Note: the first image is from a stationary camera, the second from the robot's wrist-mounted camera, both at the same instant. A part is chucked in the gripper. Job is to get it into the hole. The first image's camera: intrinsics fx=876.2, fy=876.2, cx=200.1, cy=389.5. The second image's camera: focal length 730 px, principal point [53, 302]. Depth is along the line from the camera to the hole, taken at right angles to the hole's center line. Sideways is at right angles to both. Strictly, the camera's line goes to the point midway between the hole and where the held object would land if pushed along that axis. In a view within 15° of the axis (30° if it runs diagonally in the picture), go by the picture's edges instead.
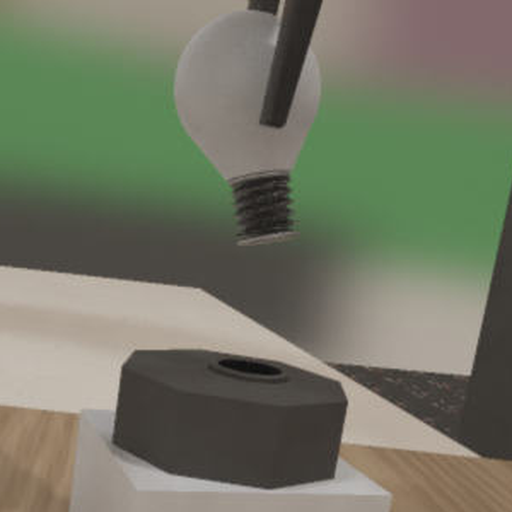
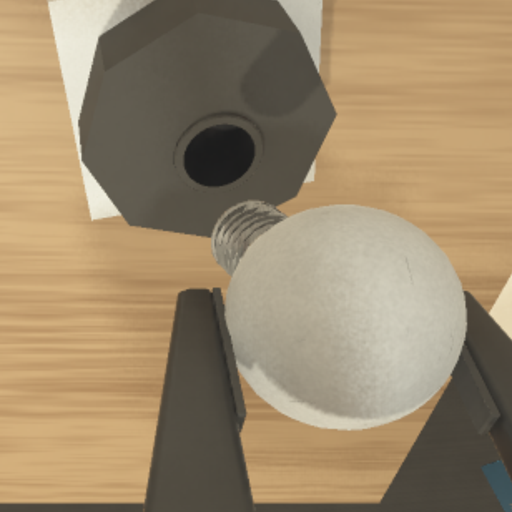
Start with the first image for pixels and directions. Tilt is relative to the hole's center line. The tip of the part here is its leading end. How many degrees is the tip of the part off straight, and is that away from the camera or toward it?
5.2°, toward the camera
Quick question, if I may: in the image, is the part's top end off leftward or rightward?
It is off 16.9° leftward.
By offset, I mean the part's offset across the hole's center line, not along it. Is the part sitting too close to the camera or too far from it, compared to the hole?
Too close
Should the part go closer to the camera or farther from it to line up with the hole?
Farther
